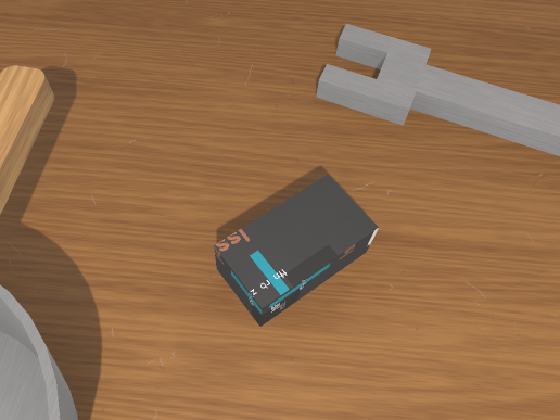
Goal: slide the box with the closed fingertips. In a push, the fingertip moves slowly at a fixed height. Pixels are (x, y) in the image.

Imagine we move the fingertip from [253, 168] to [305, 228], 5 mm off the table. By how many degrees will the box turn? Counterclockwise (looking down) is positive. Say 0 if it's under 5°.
-25
